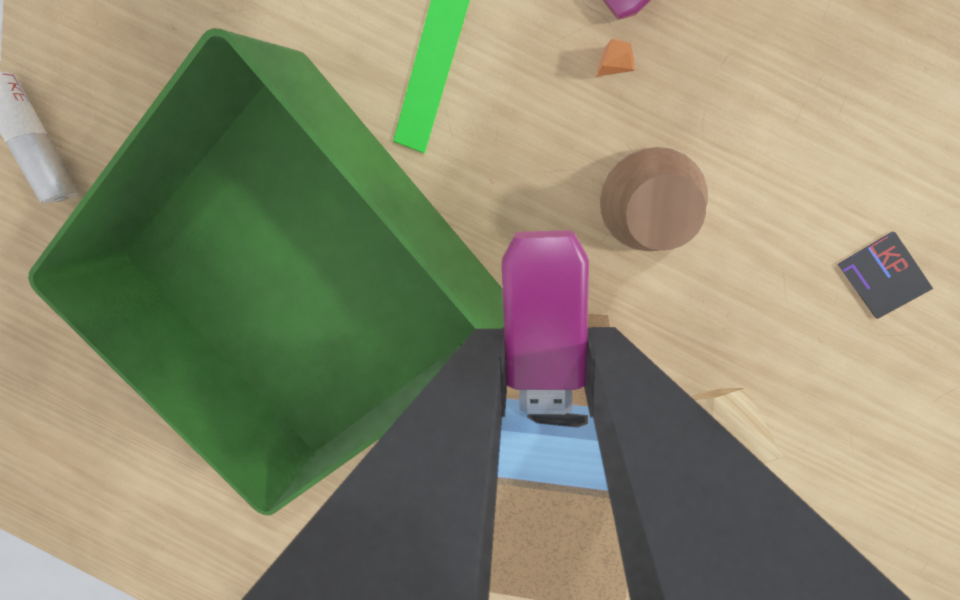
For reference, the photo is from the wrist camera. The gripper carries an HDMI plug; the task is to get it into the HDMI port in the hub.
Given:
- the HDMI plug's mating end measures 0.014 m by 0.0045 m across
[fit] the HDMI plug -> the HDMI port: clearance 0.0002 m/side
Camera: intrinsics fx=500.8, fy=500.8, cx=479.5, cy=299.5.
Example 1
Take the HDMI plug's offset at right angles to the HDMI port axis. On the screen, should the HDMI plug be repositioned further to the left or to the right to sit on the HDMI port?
It should be repositioned further to the right.

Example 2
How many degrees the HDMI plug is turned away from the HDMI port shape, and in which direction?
5° counterclockwise

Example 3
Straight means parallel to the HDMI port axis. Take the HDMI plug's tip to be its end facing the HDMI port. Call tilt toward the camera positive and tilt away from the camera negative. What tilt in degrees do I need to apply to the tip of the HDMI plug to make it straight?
+3°

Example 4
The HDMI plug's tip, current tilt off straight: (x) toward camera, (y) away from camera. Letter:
y

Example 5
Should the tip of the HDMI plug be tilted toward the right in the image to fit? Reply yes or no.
no
